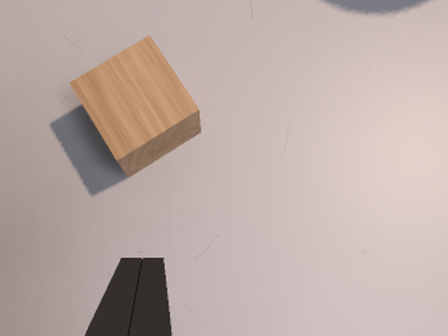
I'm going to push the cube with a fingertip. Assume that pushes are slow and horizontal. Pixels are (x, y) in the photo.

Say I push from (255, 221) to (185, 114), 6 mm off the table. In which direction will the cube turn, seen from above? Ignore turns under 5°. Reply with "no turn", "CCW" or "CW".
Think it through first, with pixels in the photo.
In the photo, it goes mostly up.
The center of mass is at (138, 108). Projected to the push's height, it's at (141, 116).
The push's line passes right of the center of mass.
Pushing up, right of the center of mass, turns it counterclockwise.
Answer: CCW
